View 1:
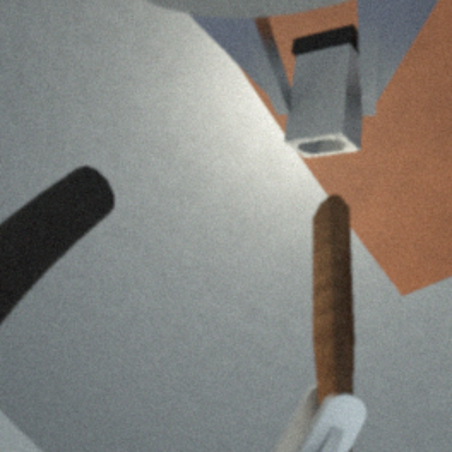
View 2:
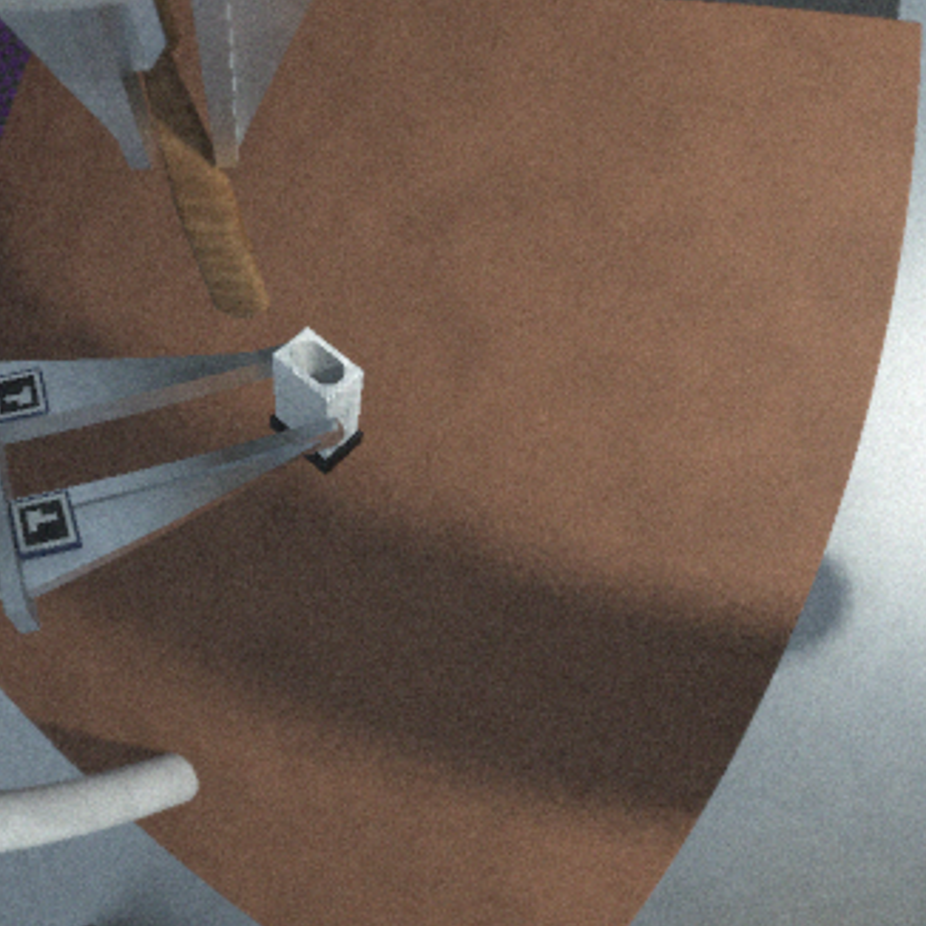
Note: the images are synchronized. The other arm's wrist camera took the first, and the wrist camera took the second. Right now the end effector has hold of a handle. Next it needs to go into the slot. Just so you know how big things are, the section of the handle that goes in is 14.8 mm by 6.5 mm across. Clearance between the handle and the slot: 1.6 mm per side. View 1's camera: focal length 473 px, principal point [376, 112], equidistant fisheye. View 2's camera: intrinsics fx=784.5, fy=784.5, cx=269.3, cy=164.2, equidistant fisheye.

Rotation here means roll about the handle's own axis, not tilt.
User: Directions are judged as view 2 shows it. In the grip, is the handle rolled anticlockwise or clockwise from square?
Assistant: clockwise
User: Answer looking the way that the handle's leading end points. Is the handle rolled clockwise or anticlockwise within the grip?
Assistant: clockwise
